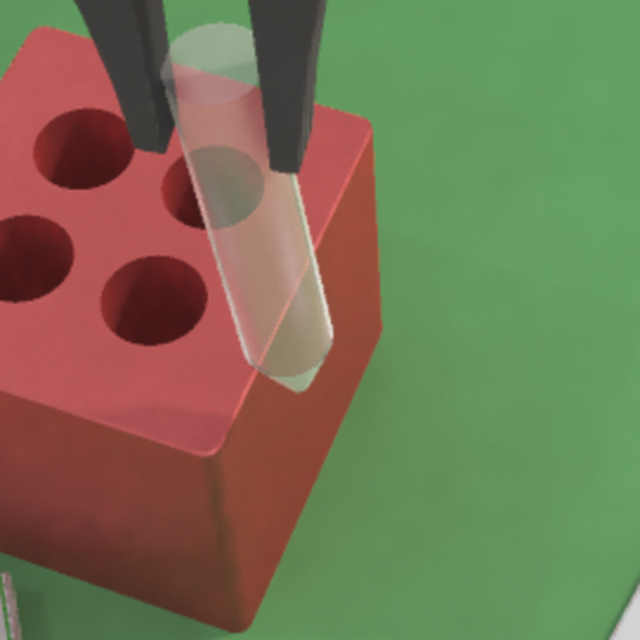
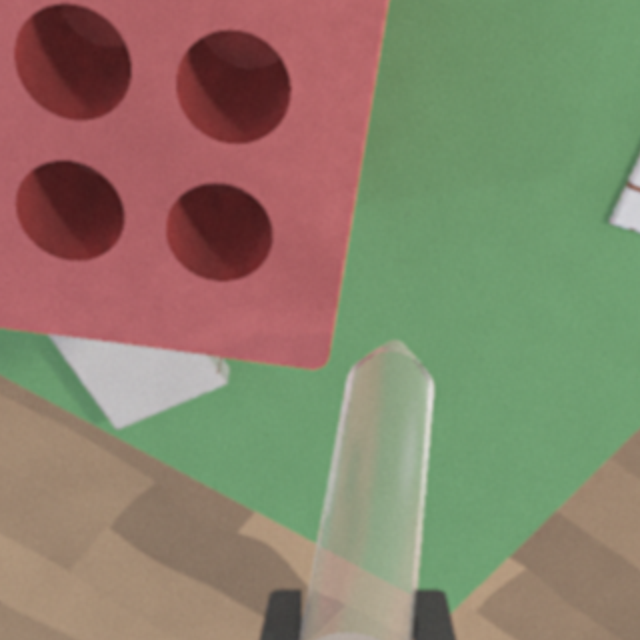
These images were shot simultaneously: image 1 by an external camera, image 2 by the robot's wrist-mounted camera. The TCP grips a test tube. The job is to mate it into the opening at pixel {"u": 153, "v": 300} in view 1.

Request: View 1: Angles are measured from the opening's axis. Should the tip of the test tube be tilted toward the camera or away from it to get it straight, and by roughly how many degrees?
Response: Away from the camera, 2.1°
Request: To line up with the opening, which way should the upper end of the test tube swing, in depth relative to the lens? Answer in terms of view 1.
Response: Toward the lens
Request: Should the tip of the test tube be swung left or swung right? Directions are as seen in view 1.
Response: It should be swung left.
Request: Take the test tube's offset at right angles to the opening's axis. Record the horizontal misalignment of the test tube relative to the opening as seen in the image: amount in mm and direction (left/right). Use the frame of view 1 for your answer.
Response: 17.9 mm right
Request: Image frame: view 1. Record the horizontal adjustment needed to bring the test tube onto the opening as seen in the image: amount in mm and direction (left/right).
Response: 17.9 mm left
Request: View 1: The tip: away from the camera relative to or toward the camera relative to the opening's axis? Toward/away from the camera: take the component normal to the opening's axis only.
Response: Toward
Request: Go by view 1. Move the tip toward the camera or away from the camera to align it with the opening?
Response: Away
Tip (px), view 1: [299, 382]
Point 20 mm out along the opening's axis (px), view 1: [137, 218]
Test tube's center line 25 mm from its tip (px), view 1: [270, 275]
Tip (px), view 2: [395, 349]
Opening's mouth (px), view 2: [219, 233]
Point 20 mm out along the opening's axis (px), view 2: [206, 302]
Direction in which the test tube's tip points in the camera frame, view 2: [0.09, -0.62, 0.78]
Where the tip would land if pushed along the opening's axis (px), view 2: [393, 320]
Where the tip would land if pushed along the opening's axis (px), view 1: [302, 413]
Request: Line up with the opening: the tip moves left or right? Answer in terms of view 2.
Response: Left
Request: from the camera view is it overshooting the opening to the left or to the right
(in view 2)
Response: to the right
